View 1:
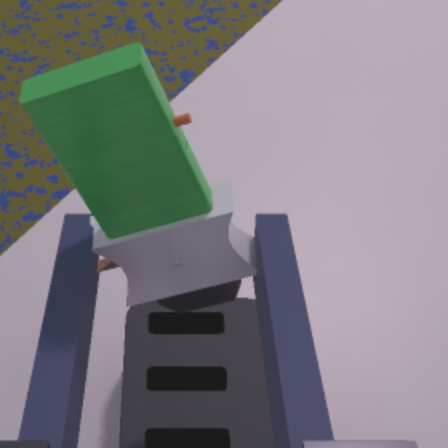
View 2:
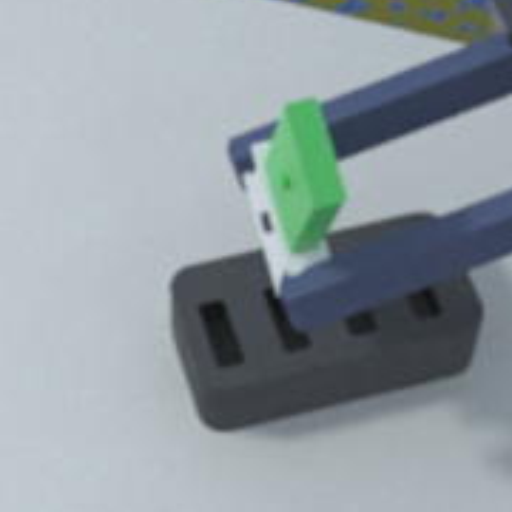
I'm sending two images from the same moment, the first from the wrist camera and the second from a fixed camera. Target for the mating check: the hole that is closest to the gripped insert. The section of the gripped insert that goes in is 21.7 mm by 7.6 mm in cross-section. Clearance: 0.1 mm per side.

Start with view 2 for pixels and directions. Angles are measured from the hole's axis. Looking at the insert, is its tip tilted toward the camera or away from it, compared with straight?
away
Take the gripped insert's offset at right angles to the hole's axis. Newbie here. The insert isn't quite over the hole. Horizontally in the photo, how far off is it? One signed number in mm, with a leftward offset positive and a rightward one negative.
+4 mm
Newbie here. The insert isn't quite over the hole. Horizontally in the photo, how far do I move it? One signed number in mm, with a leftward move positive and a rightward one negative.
-4 mm
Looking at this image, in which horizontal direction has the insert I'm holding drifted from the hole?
To the left.
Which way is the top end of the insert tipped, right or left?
It's tipped right.
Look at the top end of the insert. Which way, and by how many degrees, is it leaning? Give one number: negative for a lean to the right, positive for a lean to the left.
-6°
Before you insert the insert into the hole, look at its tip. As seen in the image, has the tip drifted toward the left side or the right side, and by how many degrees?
The left side, 6 degrees
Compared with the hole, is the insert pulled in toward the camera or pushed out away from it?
Pushed out
